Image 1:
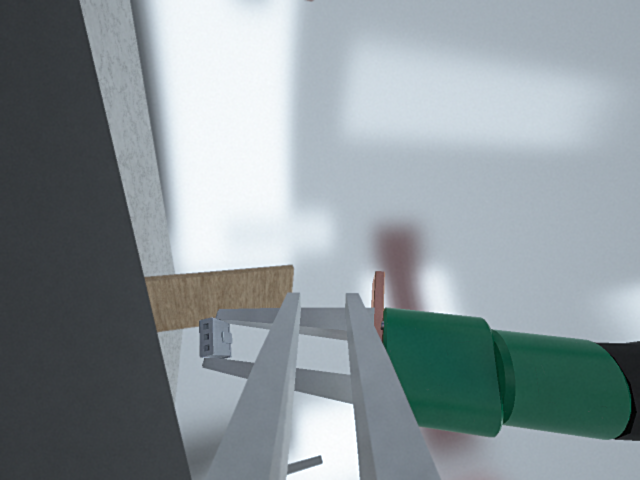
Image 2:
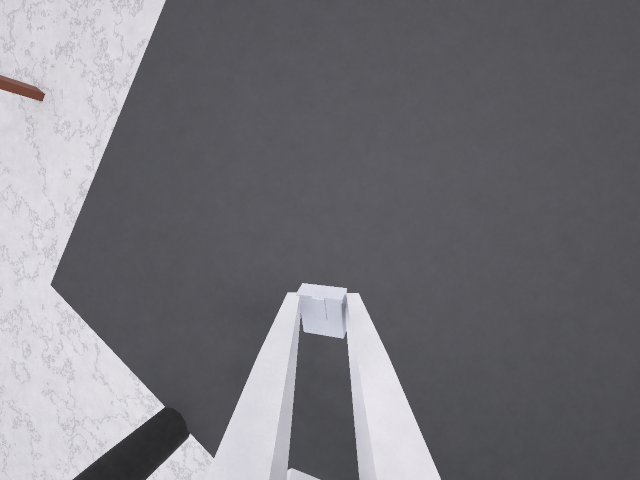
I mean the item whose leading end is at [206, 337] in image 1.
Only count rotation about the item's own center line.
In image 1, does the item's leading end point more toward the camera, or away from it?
toward
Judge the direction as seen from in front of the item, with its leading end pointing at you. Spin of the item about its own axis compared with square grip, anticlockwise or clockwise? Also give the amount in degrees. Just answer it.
anticlockwise, 18 degrees
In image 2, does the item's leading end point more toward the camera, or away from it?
away
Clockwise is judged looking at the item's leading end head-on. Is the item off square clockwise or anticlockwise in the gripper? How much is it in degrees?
anticlockwise, 18 degrees
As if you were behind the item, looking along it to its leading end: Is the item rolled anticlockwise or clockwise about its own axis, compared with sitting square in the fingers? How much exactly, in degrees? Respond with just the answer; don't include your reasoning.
clockwise, 18 degrees
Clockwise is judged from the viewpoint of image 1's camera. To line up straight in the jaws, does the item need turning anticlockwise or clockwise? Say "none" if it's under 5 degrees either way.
clockwise
